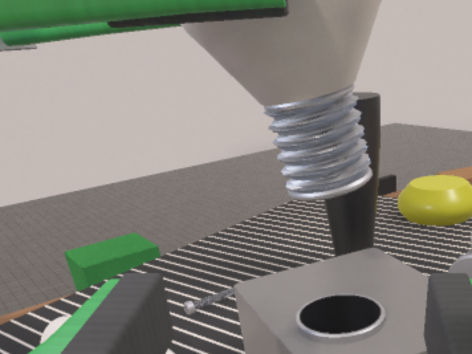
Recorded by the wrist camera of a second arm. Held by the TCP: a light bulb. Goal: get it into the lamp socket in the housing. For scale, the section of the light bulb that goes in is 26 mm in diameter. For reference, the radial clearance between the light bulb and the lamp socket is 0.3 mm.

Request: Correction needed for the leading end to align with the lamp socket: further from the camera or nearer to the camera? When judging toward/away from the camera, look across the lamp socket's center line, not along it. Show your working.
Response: Leading end at [330, 184], lamp socket at [340, 313]
Gap along the axis ≈ 41.5 mm
Pushed straight in, it lands at [340, 310]
Its miss has a component of 2.4 px further from the camera
Scale that way ≈ 1.45 px/mm
Offset = 2.4 / 1.45 = 1.7 mm
So: nearer
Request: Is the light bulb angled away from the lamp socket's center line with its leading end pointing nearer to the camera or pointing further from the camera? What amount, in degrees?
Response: 2° further
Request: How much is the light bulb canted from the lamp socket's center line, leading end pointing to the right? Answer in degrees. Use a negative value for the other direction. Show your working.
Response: Leading end at [330, 184]
30 mm back along its center line: [304, 75]
If it were straight, that would be at [321, 72]
The difference has a component of 18.0 px to the left
At about 3.8 px/mm, that's 18.0 / 3.8 = 4.7 mm
Its rear end leans asin(4.7 / 30) = 9° that way, so its leading end points to the right
So: +9
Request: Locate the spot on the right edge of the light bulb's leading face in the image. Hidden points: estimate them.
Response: [370, 175]
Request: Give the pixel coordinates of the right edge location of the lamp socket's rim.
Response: [381, 309]
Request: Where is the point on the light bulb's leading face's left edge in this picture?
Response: [291, 193]
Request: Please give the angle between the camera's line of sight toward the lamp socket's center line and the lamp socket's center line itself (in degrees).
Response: 62
